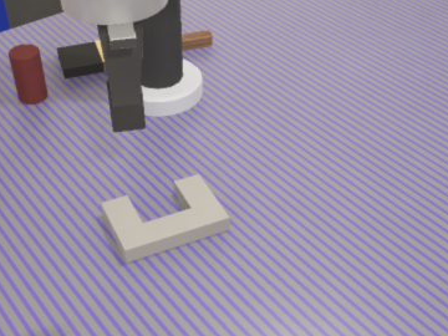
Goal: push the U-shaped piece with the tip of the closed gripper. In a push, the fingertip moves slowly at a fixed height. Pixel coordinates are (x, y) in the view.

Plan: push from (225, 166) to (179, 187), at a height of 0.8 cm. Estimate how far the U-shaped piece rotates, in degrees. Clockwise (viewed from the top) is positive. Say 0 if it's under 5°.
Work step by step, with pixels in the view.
In the view, it goes mostly left.
The center of mass is at (166, 219).
The push's line passes above the center of mass.
Pushing left, above the center of mass, turns it counterclockwise.
Answer: -14
